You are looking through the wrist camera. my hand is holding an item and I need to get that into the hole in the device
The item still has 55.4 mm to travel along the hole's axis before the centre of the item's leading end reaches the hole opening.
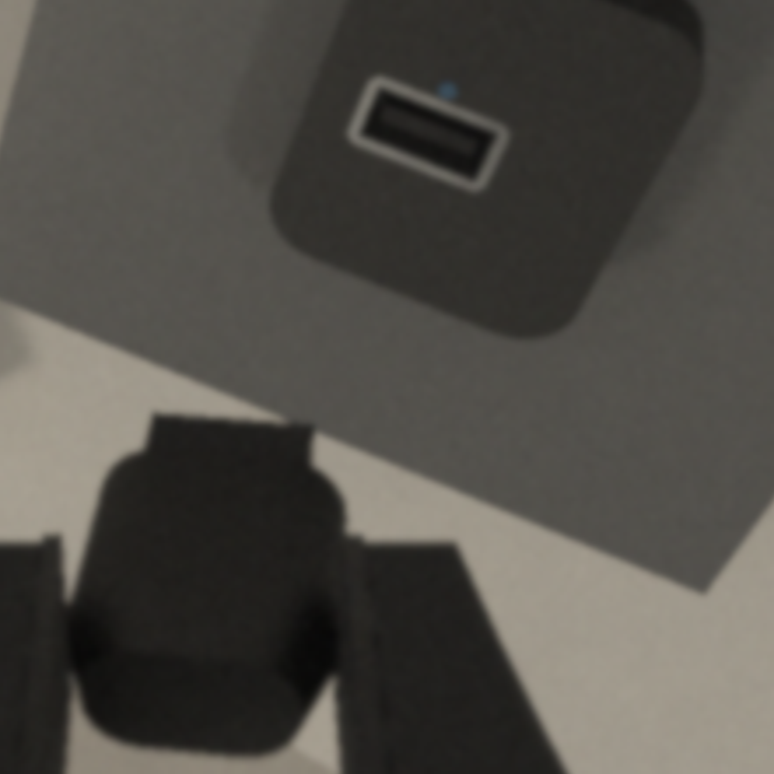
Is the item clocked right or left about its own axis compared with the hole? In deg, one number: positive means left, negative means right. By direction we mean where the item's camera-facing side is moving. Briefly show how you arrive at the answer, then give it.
Across its tip, its midline runs from [153, 442] to [313, 455]
Matched to the hole, that would run from [156, 423] to [309, 474]
So it's rolled about 18° left
=> 18
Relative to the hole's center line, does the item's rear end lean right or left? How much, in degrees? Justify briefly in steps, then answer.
Tip at [233, 448]
20 mm back along its center line: [204, 616]
If it were straight, that would be at [167, 629]
The difference has a component of 31.6 px right
At about 13.2 px/mm, that's 31.6 / 13.2 = 2.4 mm
Its rear end leans asin(2.4 / 20) = 7° that way, so its tip points left
=> 7 degrees right
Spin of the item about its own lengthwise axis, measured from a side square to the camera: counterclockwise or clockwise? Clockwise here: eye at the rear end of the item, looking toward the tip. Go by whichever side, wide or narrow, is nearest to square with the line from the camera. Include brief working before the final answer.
Across its tip, its midline runs from [153, 442] to [313, 455]
Square to the camera, that would run from [153, 434] to [313, 463]
So it's rolled about 7° counterclockwise
=> counterclockwise
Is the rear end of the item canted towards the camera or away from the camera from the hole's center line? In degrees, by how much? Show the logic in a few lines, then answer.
If it were straight, the item would be seen about 46° from end-on
It's seen about 39° from end-on
Its rear end leans 46 - 39 = 7° towards the camera, so its tip points away from the camera
=> 7 degrees towards
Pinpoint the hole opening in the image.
[427, 134]
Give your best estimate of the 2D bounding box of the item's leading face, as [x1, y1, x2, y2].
[152, 409, 315, 487]
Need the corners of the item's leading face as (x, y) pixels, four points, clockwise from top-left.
[152, 409], [315, 422], [312, 487], [153, 474]
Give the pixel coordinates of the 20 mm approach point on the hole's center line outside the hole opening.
[398, 235]
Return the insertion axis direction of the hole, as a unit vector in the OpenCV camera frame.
[0.27, -0.49, 0.83]
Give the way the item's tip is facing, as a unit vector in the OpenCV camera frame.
[0.12, -0.41, 0.90]
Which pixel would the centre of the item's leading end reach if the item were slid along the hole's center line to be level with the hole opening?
[353, 117]
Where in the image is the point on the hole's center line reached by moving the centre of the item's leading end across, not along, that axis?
[330, 475]
